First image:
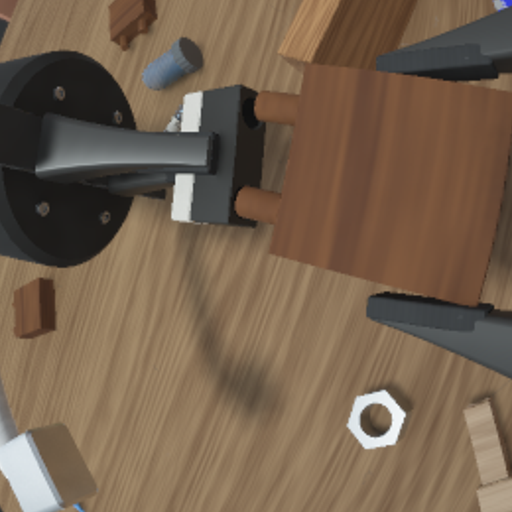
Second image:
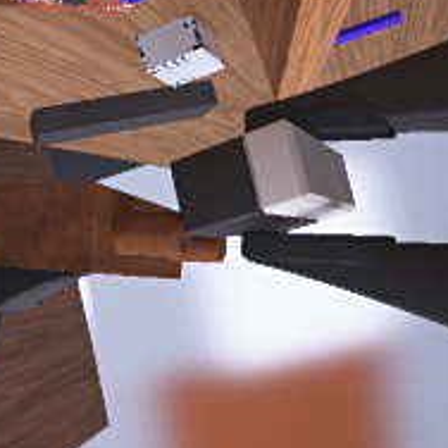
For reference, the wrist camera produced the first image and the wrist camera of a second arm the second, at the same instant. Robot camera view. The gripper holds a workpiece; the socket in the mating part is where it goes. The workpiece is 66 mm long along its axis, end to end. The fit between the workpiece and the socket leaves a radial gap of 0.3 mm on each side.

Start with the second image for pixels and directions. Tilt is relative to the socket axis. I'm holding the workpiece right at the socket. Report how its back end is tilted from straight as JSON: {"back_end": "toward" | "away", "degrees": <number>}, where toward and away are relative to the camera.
{"back_end": "toward", "degrees": 6}

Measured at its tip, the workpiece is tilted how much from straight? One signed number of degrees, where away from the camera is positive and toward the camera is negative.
+6°

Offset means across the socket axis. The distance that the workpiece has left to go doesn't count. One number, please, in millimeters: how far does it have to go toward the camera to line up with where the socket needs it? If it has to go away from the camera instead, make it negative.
-1 mm

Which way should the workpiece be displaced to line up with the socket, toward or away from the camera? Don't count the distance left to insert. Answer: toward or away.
away

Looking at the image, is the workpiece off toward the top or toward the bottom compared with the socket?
It's off toward the bottom of the image.

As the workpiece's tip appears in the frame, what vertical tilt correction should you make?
Tip tilted up
